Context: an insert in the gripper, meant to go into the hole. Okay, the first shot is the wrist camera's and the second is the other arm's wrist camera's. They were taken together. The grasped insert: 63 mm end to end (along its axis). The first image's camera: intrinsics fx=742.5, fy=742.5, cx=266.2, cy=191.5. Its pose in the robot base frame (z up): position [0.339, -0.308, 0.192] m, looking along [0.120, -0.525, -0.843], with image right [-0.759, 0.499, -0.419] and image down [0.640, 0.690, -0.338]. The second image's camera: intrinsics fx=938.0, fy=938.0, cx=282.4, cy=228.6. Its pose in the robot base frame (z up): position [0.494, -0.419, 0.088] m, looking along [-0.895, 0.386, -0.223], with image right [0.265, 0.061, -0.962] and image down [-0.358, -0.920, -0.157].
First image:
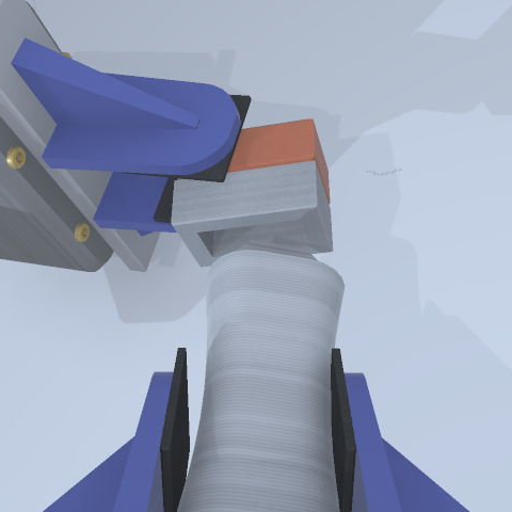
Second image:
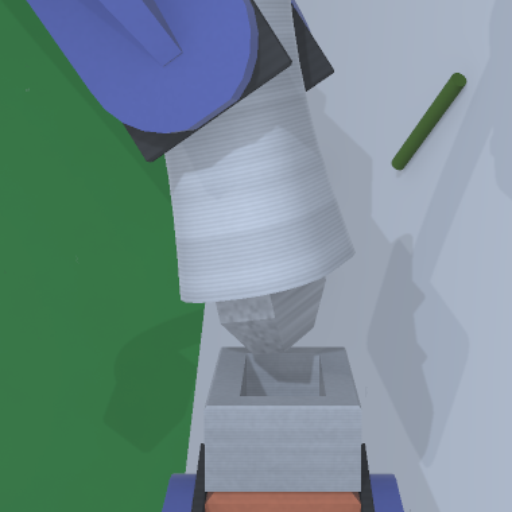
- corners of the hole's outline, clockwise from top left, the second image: (246, 352), (319, 352), (325, 396), (239, 396)
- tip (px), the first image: (277, 251)
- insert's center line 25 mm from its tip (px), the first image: (269, 352)
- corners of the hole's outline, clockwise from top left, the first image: (197, 232), (300, 219), (310, 245), (212, 257)
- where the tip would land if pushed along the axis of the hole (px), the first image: (276, 237)
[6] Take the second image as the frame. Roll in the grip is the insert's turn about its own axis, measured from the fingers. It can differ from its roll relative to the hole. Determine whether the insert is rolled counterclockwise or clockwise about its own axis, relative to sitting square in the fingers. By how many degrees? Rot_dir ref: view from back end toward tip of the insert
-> 10° clockwise
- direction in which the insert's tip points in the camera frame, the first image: [0.06, -0.71, 0.71]
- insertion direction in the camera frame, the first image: [0.00, -0.83, 0.55]
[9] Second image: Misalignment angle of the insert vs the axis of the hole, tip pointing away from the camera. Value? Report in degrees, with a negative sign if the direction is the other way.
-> 1
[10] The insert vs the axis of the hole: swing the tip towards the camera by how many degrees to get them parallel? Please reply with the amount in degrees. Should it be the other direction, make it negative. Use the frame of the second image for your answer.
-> 1
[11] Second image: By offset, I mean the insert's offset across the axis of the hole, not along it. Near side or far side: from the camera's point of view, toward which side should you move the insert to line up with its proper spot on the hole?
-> Near side
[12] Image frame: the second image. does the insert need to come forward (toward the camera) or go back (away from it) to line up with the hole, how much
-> forward, 5 mm
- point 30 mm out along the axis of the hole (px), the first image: (253, 373)
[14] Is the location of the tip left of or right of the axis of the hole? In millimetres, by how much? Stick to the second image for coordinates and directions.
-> 0 mm
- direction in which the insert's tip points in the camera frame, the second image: [0.21, 0.97, 0.14]
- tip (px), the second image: (284, 340)
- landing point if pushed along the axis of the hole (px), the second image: (284, 363)
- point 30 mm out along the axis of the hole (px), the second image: (282, 162)
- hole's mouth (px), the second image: (282, 372)
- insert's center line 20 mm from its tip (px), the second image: (255, 209)
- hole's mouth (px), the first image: (254, 239)
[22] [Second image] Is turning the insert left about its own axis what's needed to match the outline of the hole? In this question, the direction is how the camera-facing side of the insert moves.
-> no
